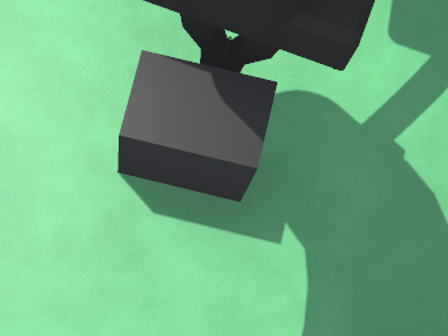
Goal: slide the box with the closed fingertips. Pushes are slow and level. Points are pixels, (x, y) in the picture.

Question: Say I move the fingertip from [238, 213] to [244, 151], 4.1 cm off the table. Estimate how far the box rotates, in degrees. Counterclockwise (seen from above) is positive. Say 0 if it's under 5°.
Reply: 16
